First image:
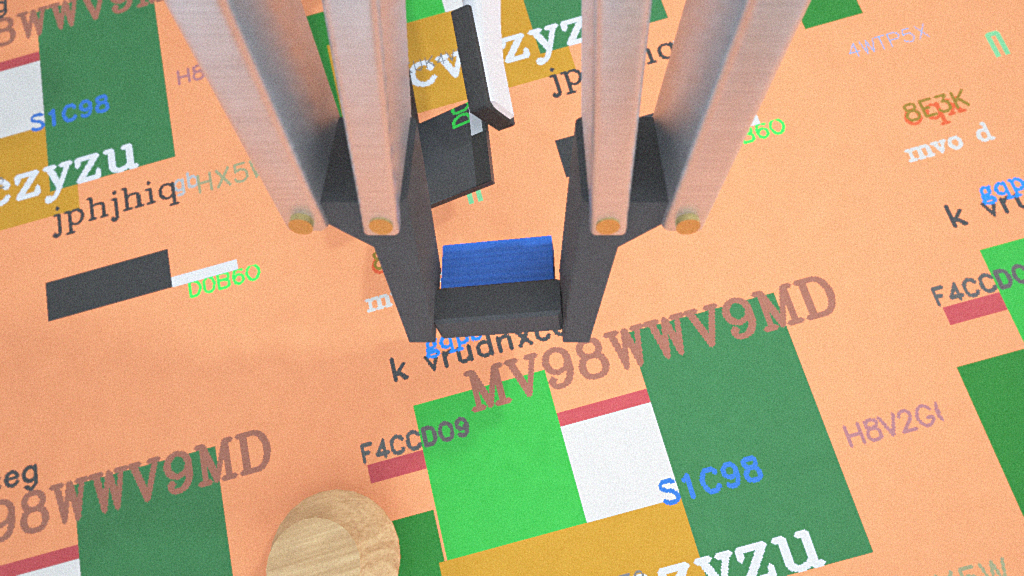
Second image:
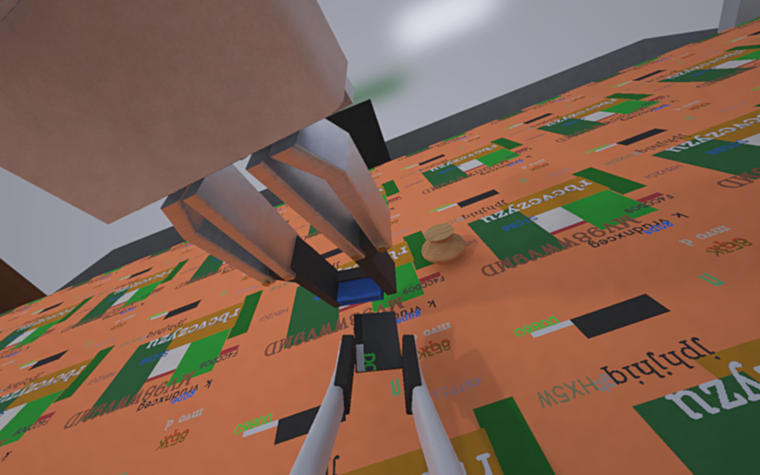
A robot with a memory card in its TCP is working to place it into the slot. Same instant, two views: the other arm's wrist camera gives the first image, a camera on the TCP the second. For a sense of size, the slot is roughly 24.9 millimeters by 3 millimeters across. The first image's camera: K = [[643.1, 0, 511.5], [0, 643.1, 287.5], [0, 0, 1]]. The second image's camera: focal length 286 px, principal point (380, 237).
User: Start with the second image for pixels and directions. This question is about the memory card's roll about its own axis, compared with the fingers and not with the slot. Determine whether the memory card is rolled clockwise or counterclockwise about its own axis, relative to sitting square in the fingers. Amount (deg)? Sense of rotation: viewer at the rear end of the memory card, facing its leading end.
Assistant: Counterclockwise, 0.1°

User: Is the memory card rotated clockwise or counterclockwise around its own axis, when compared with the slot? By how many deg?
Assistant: Clockwise, 16.9°

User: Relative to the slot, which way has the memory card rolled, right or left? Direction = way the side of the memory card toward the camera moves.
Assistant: Right

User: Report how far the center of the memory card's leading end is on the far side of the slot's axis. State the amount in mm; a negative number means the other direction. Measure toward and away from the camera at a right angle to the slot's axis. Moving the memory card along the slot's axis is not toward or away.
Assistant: -9.2

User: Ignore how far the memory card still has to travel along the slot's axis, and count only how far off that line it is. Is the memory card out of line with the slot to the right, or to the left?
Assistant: right

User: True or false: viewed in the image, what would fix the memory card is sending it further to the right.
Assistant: False

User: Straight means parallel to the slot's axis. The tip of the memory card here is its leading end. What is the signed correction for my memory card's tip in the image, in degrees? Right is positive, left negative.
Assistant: 5.2°

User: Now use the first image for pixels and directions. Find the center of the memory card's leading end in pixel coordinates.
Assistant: (454, 197)

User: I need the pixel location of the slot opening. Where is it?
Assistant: (498, 246)

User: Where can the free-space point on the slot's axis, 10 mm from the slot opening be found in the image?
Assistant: (498, 216)

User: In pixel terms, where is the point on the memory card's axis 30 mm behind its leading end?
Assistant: (448, 118)

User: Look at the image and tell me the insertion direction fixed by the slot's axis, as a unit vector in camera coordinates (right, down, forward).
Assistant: [0.01, 0.87, -0.49]

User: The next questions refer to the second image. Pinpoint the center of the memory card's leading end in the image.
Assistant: (374, 313)

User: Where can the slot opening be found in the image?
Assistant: (360, 300)

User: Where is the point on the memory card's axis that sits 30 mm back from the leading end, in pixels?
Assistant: (378, 366)

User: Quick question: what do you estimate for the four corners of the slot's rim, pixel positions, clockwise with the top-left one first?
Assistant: (341, 302), (378, 296), (379, 298), (343, 304)

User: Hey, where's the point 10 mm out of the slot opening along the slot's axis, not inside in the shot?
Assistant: (359, 315)

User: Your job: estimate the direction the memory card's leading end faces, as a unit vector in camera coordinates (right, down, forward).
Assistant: [-0.09, -0.71, 0.70]

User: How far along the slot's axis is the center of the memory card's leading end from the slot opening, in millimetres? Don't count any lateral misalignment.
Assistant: 13.6 mm

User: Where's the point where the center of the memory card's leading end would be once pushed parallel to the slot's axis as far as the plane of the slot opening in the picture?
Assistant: (374, 293)

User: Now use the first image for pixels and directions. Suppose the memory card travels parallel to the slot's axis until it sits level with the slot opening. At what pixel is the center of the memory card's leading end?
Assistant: (452, 239)

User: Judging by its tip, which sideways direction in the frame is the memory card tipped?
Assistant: Right

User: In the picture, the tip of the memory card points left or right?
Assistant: right
